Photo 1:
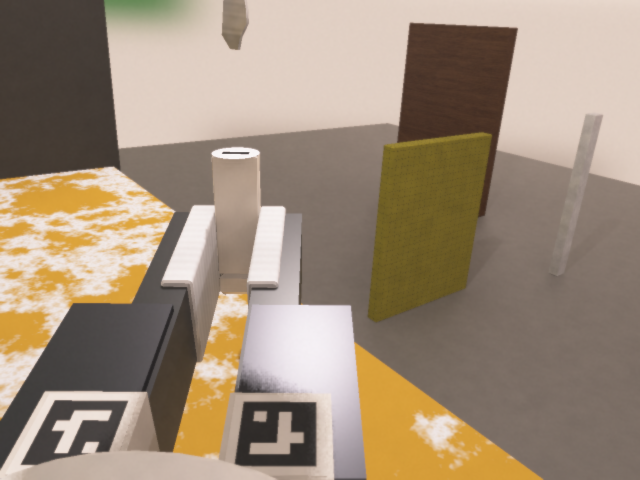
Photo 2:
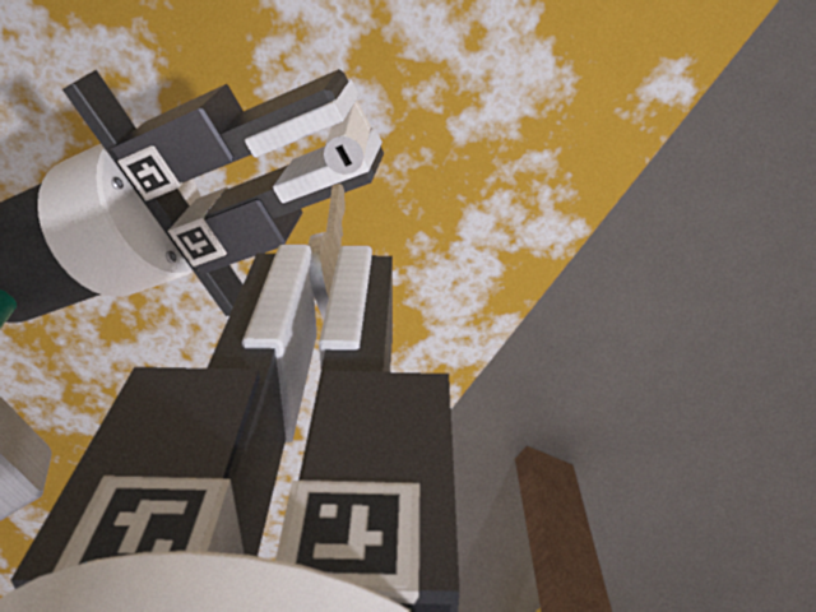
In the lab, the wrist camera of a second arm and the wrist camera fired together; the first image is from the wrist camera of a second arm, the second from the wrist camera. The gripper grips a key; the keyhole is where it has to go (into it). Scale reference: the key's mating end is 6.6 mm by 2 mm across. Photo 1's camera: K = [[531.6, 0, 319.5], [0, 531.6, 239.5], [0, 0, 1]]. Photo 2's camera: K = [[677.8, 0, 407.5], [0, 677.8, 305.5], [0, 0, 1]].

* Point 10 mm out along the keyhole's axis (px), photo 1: (234, 115)
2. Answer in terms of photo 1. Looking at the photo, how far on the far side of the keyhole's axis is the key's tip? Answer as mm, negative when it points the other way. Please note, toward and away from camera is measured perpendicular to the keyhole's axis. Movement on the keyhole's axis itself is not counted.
+1.1
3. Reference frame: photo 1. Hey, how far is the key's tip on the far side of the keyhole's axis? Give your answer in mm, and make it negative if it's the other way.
+1.1
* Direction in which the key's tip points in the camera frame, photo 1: [-0.12, 0.91, 0.39]
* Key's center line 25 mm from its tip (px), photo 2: (334, 236)
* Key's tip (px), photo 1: (235, 49)
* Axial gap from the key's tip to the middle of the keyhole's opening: 26.0 mm
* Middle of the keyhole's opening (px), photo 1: (235, 153)
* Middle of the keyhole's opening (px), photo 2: (343, 155)
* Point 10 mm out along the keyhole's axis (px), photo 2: (340, 167)
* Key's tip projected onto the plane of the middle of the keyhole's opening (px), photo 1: (239, 152)
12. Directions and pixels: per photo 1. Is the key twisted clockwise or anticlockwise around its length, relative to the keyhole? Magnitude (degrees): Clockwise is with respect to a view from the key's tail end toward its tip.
11.6° clockwise
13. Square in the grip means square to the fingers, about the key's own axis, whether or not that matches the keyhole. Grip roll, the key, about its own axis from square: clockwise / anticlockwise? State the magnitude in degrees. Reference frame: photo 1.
14.2° anticlockwise
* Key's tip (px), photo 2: (340, 189)
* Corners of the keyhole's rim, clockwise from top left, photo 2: (334, 147), (342, 143), (352, 163), (345, 167)
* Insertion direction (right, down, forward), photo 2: [0.02, -0.54, 0.84]
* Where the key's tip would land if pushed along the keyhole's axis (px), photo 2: (348, 156)
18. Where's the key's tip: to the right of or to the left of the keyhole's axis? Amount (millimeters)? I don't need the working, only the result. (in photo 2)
1.5 mm right
